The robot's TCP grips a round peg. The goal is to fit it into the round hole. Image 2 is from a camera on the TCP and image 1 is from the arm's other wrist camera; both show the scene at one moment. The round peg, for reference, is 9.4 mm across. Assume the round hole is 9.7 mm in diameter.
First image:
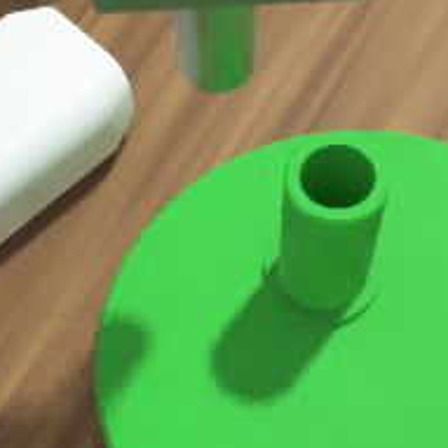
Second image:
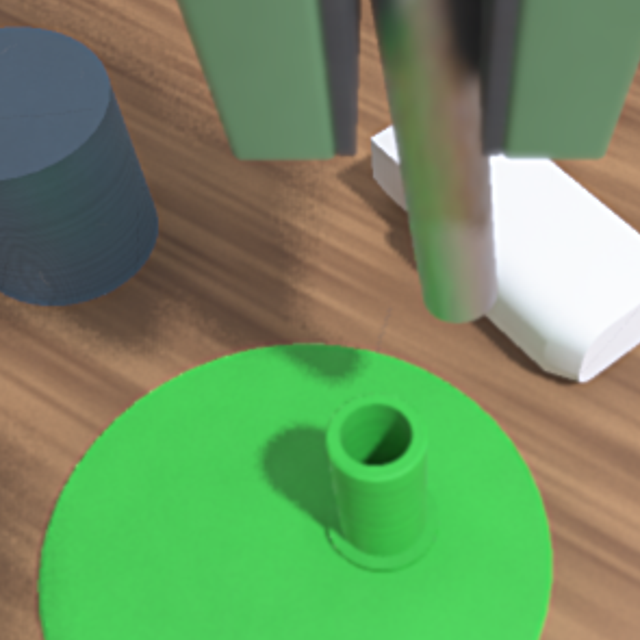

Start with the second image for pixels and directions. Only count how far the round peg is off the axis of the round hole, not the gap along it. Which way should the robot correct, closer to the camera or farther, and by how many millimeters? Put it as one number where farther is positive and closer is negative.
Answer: -14.0 mm
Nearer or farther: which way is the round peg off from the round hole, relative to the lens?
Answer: Farther
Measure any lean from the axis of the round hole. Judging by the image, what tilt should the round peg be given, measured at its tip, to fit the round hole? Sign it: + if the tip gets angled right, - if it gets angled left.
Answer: -7°
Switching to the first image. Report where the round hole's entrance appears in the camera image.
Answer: (337, 176)
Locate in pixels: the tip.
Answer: (217, 57)
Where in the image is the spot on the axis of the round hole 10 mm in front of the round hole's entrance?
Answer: (345, 124)
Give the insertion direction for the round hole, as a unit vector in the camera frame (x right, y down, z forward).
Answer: [0.04, 0.32, 0.95]
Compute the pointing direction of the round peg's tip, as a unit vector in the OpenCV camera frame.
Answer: [0.03, 0.19, 0.98]
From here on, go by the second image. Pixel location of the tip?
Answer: (460, 292)
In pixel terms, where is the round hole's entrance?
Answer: (376, 434)
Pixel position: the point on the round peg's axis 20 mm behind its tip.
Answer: (443, 153)
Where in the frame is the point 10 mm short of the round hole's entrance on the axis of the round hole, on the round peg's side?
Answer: (372, 387)
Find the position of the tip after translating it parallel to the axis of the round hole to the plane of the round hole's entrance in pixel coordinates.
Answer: (456, 347)
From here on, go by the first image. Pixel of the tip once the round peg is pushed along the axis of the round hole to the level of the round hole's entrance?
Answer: (220, 115)
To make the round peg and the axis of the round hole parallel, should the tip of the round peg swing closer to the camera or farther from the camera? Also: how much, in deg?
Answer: 7 deg closer
